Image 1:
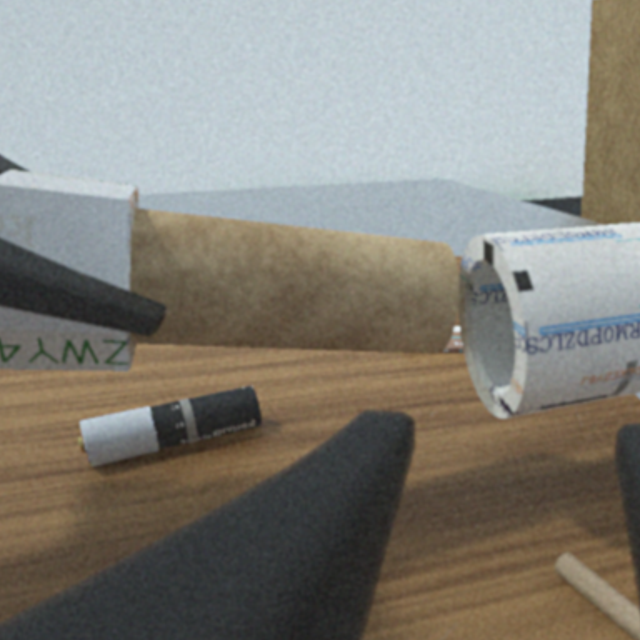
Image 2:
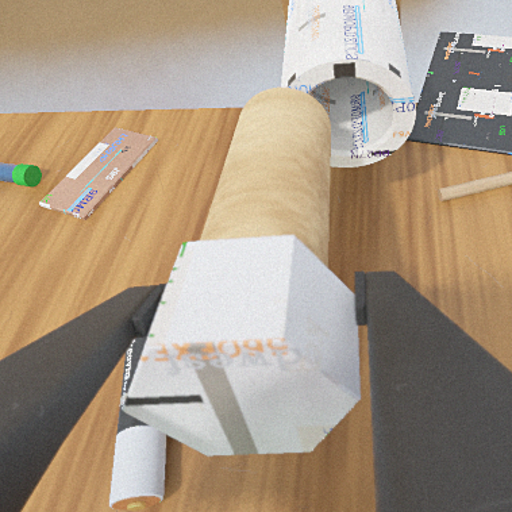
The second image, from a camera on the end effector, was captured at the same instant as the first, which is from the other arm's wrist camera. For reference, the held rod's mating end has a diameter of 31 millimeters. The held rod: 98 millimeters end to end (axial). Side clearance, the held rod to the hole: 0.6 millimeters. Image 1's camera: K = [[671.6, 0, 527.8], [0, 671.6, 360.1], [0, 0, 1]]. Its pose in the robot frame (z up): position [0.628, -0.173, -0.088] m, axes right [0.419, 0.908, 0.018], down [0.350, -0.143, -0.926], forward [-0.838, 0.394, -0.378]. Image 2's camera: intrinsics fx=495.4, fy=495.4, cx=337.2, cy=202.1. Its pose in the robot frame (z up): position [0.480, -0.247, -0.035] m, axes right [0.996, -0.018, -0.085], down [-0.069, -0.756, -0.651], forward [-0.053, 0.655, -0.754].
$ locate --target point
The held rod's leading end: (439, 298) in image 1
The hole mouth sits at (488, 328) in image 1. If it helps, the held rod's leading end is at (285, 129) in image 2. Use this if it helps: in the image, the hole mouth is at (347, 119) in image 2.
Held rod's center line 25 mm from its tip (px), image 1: (348, 291)
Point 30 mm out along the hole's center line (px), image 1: (371, 343)
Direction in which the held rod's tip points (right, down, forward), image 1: [0.89, 0.03, 0.45]
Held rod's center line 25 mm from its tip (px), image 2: (277, 173)
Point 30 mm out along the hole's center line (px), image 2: (350, 182)
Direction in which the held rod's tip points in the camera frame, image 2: [0.00, -0.63, 0.78]
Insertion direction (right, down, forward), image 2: [-0.02, -0.76, 0.65]
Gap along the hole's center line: 6.4 mm
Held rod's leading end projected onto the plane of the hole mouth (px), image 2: (286, 117)
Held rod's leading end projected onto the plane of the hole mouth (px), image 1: (460, 296)

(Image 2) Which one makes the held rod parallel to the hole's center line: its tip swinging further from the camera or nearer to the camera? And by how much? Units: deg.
10° nearer

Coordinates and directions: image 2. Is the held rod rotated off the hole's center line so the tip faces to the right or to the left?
Right

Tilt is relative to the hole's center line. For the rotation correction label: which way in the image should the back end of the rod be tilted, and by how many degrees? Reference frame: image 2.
Right, 2°

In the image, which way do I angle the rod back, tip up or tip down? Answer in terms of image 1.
Tip up

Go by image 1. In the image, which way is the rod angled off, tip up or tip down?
Tip down

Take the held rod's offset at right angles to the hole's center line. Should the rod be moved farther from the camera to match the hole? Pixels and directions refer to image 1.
No

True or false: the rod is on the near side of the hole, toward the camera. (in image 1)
False
